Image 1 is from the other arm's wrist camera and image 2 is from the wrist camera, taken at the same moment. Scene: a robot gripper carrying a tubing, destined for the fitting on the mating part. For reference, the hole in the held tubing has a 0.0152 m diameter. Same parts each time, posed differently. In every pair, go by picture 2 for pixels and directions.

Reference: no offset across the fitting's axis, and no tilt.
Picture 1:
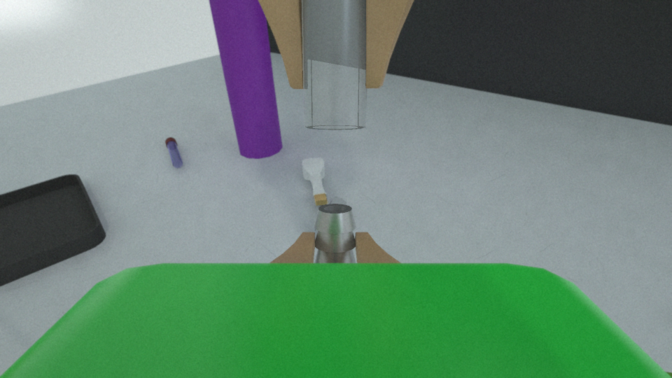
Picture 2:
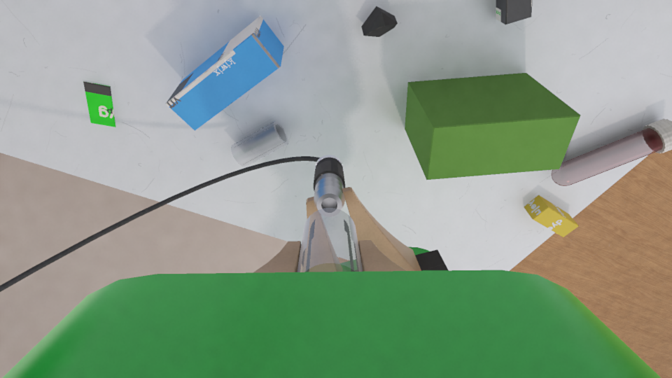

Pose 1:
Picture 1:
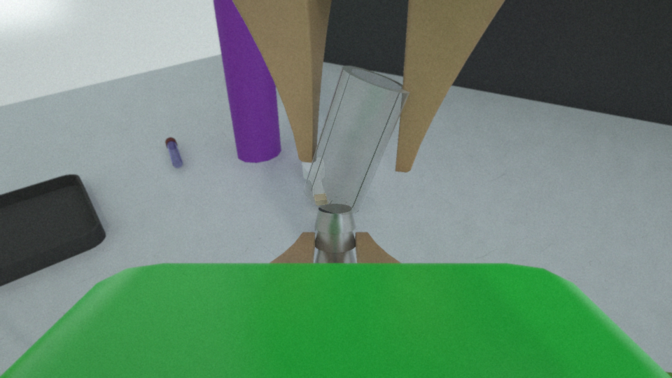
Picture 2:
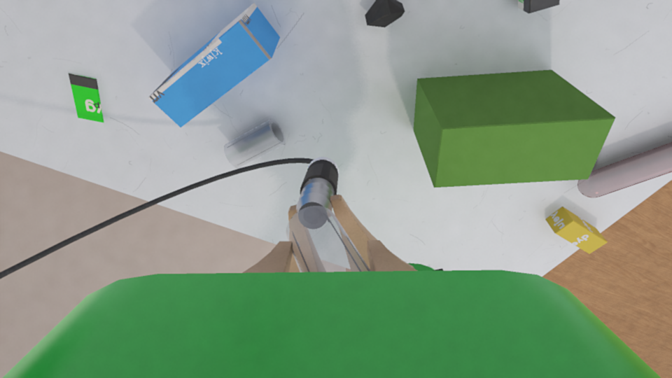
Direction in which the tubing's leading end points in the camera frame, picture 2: [-0.33, -0.45, 0.83]

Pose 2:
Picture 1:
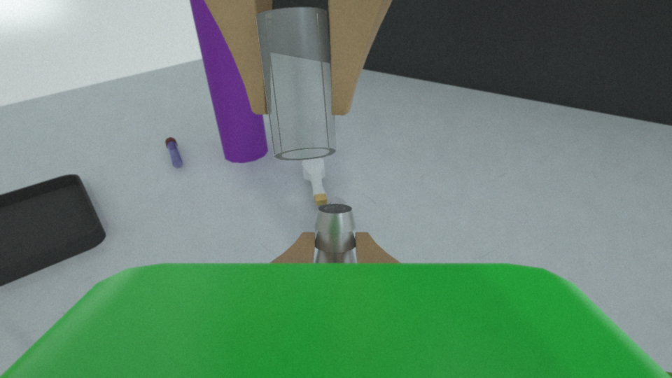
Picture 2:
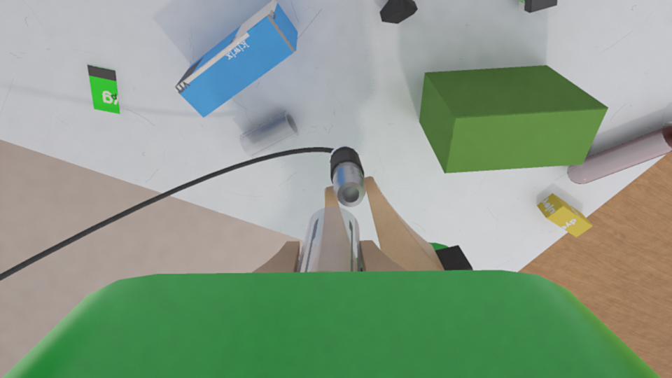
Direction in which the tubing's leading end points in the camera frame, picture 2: [0.04, -0.40, 0.92]
